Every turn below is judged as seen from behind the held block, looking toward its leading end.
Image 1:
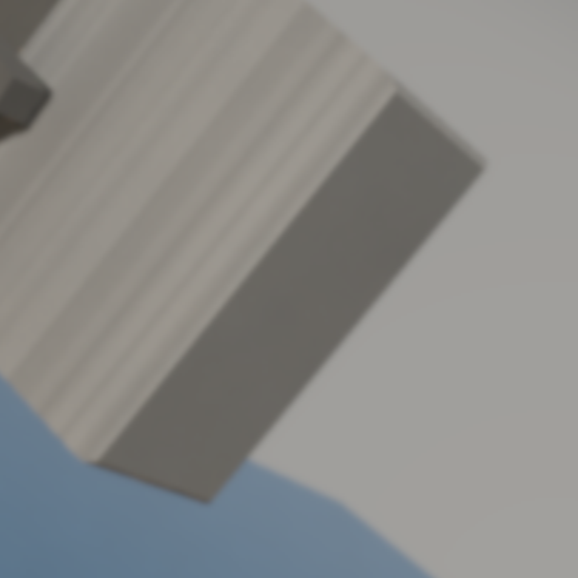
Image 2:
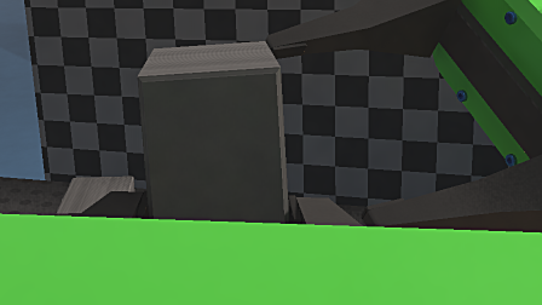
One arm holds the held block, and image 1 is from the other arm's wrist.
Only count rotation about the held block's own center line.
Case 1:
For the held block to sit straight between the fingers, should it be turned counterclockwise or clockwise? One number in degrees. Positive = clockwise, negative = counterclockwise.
5
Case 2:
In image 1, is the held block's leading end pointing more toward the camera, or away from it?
toward
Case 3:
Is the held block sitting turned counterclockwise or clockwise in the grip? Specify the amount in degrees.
counterclockwise, 5 degrees
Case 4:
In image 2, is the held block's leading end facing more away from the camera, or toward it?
away
